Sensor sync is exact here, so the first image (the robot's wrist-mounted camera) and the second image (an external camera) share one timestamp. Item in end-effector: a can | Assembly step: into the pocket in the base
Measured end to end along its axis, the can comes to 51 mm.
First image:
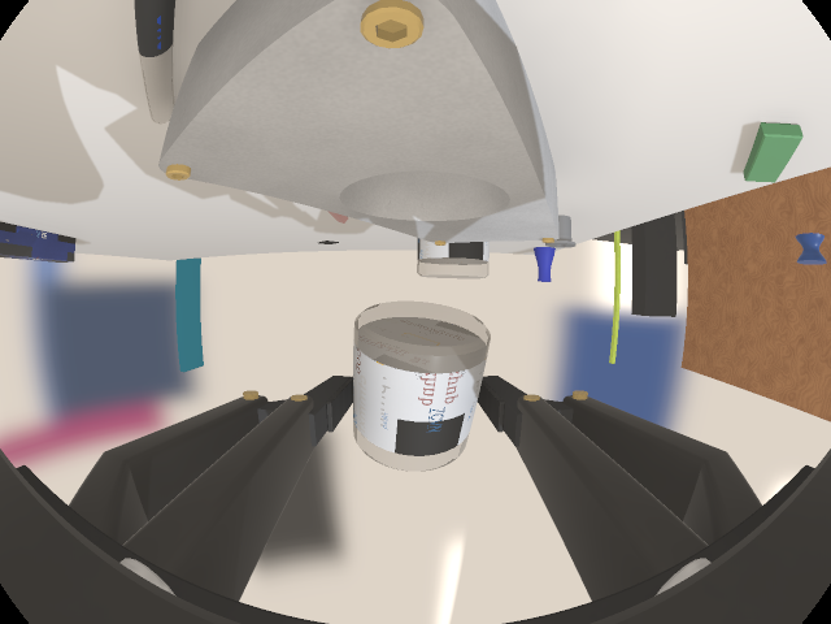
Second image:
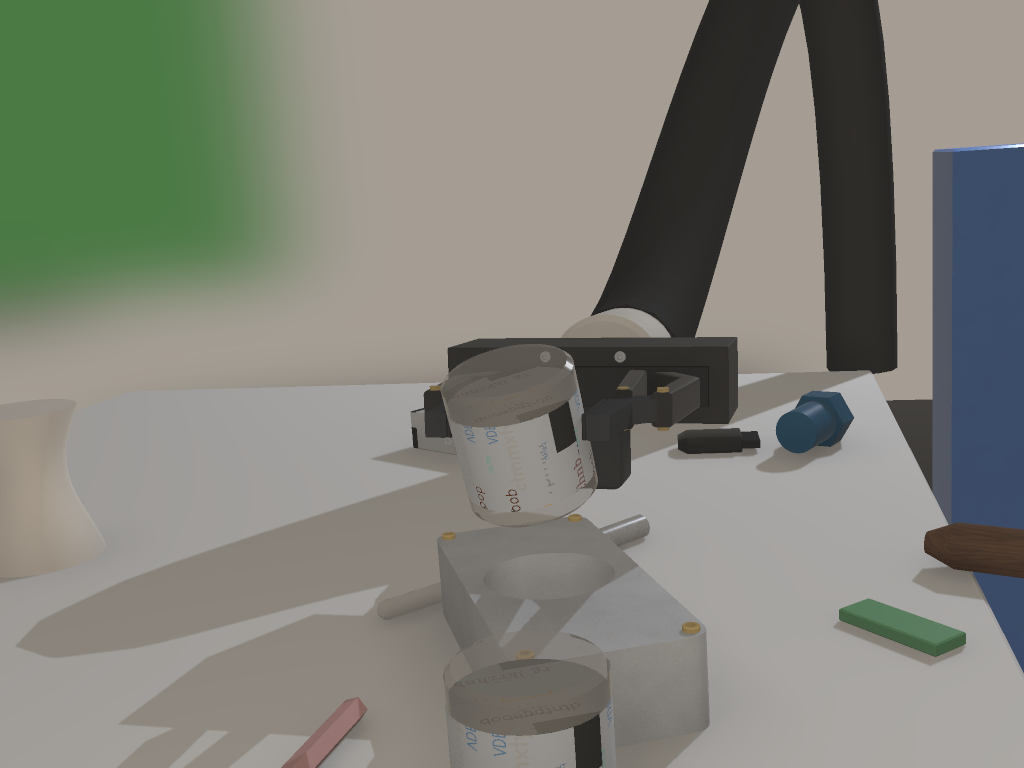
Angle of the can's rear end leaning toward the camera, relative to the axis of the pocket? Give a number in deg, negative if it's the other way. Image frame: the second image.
+13
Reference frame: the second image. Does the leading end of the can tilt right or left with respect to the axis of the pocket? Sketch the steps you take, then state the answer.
Leading end at (534, 495)
50 mm back along its center line: (506, 371)
If it were straight, that would be at (525, 360)
The difference has a component of 19.9 px left
At about 2.83 px/mm, that's 19.9 / 2.83 = 7.0 mm
Its rear end leans asin(7.0 / 50) = 8° that way, so its leading end points right
Final answer: right
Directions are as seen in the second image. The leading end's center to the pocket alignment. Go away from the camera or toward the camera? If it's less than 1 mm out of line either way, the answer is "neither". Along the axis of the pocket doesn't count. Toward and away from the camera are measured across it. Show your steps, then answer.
The second image: leading end at (534, 495), pocket at (548, 574)
The first image: leading end at (423, 319), pocket at (424, 202)
Let g be the gap along the axis, d the offset away from the second image's camera, and s the offset to the right in the second image
s ≈ -3.3 mm
In the second image it looks 29.1 mm out along the axis: 0.94 g + 0.35 d = 29.1
In the first image it looks 39.5 mm out along the axis: 0.96 g - 0.27 d - 0.07 s = 39.5
Solving: g = 36.6 mm, d = -15.2 mm
Final answer: away
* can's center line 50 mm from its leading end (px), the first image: (410, 431)
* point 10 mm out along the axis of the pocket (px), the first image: (424, 234)
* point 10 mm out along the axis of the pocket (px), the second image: (547, 550)
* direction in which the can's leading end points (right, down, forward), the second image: [0.21, 0.90, 0.39]
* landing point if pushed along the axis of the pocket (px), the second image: (541, 589)
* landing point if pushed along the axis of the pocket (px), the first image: (426, 214)
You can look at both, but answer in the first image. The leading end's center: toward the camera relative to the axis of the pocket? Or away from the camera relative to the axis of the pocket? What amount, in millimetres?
away, 15.5 mm
